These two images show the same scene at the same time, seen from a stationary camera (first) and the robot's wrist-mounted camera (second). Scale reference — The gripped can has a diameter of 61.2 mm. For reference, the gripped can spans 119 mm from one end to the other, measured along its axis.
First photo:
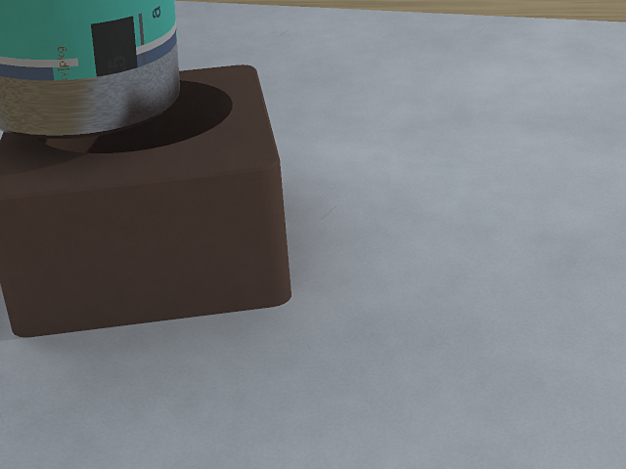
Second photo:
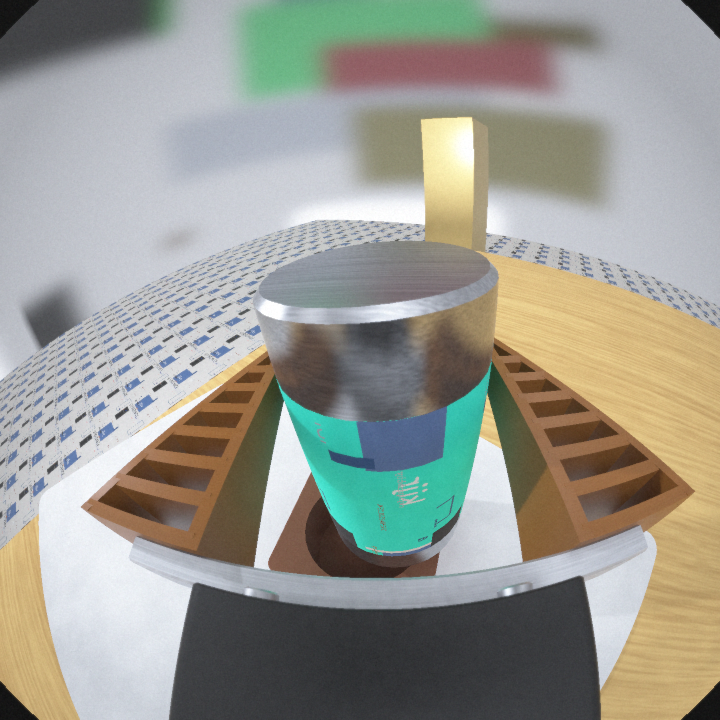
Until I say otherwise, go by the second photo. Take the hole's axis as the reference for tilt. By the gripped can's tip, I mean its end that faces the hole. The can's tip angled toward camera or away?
toward
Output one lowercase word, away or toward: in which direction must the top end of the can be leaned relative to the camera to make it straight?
toward
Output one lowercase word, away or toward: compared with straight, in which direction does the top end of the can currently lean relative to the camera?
away
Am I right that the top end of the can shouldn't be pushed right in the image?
No
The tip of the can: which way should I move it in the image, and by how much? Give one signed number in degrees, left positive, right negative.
3°
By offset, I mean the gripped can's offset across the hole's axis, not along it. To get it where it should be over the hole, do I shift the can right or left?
left
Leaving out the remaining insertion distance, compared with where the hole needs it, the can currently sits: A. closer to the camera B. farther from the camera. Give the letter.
B
